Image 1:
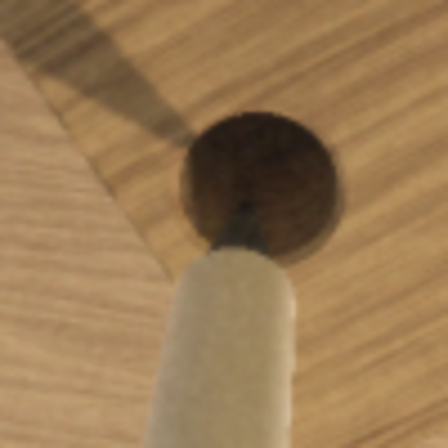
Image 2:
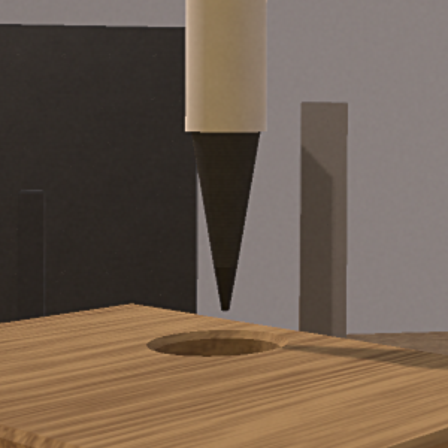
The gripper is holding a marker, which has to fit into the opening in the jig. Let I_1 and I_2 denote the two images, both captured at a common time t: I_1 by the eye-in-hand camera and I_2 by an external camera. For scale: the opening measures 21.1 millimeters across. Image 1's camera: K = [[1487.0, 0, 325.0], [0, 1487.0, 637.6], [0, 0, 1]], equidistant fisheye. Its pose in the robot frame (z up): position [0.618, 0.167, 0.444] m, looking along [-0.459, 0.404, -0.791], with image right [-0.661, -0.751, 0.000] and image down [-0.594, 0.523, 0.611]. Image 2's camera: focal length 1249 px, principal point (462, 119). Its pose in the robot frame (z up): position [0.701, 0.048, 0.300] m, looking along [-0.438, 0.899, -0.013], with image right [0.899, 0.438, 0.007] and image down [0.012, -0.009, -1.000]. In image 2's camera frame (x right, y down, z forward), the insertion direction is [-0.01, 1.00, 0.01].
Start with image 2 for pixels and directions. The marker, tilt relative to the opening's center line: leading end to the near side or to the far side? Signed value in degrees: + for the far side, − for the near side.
0
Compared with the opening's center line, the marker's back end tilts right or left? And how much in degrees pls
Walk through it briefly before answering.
Leading end at (225, 310)
30 mm back along its center line: (226, 133)
If it were straight, that would be at (226, 133)
The difference has a component of 0.0 px right
At about 6.0 px/mm, that's 0.0 / 6.0 = 0.0 mm
Its back end leans asin(0.0 / 30) = 0° that way
So: 0°
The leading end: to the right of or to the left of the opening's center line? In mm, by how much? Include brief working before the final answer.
Leading end at (225, 310), opening at (218, 342)
Gap along the axis ≈ 5.3 mm
Pushed straight in, it lands at (225, 341)
Its miss has a component of 6.9 px right
Scale that way ≈ 6.0 px/mm
Offset = 6.9 / 6.0 = 1.2 mm
So: 1.2 mm right
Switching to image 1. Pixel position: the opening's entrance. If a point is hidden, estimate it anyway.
(257, 190)
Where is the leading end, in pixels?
(246, 205)
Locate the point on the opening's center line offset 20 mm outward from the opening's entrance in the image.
(250, 248)
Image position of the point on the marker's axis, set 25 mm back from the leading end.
(236, 284)
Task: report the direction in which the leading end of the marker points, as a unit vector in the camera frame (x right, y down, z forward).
[0.00, -0.61, 0.79]
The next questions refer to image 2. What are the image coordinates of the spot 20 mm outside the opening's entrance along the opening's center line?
(218, 224)
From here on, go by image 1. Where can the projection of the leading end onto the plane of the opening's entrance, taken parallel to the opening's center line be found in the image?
(248, 190)
